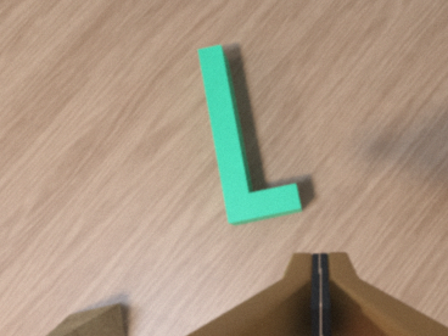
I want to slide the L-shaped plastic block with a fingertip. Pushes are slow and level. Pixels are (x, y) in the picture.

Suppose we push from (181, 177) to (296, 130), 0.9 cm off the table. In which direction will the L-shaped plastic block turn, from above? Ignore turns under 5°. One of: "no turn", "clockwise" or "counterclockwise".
counterclockwise
